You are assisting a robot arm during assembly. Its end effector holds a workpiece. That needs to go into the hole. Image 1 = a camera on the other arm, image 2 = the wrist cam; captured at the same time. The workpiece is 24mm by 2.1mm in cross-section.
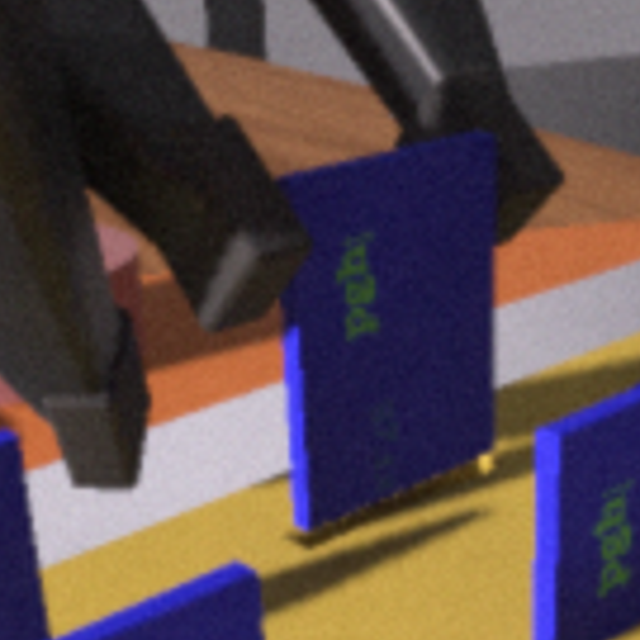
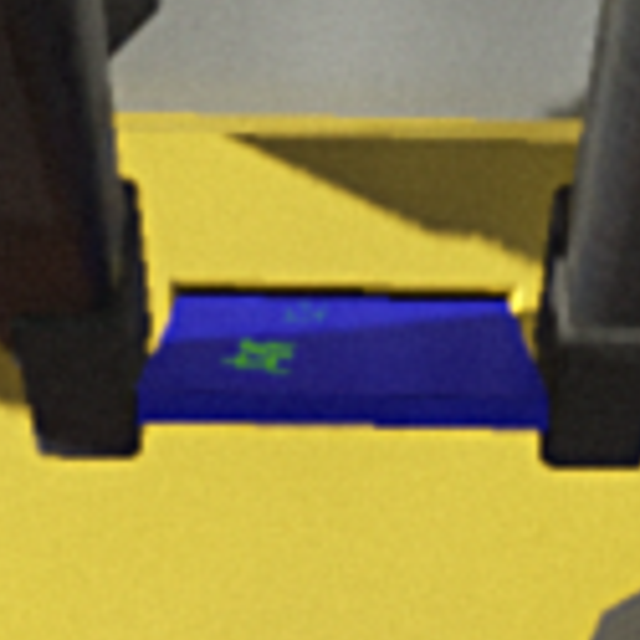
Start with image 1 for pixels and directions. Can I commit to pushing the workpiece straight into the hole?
Yes. It's lined up and straight, so slide it straight in.
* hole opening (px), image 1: (399, 497)
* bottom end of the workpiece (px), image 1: (399, 487)
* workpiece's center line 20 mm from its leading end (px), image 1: (394, 284)
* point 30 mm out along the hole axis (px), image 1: (391, 188)
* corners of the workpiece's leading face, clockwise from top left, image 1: (294, 525), (480, 446), (495, 452), (309, 533)
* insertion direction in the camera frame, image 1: [0.03, 0.90, 0.44]
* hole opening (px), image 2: (345, 308)
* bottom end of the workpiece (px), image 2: (343, 313)
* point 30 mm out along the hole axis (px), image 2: (343, 396)
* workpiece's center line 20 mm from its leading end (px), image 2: (342, 369)
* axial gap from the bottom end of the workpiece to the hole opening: 0.001 m
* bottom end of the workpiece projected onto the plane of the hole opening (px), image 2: (343, 310)
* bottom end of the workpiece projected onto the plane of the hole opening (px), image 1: (400, 498)
